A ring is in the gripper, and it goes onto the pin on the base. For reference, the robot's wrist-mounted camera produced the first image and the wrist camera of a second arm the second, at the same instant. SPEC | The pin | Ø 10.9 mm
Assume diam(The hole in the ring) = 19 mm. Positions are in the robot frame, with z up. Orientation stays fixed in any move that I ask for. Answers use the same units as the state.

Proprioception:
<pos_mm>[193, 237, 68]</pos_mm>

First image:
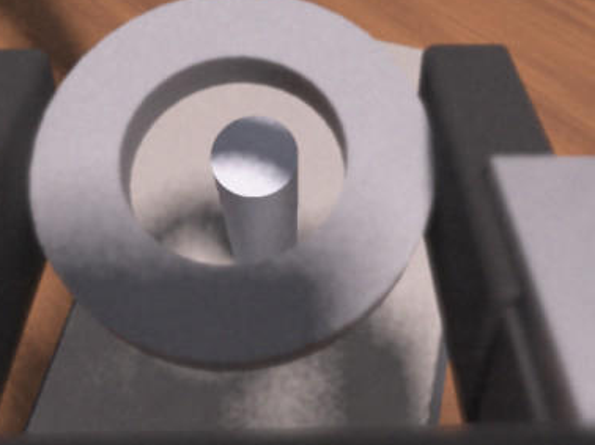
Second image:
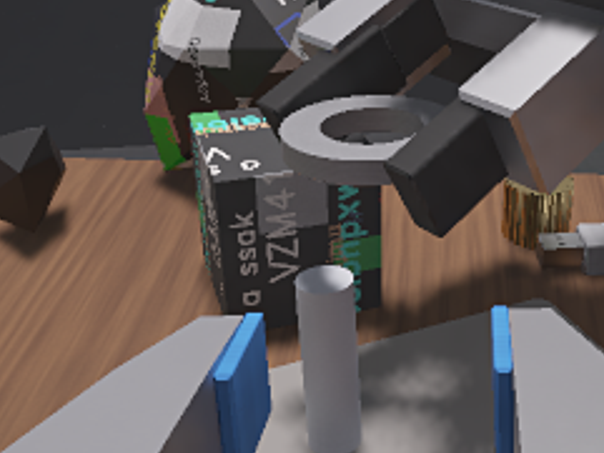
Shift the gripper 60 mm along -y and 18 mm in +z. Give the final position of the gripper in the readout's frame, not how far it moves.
[193, 177, 86]
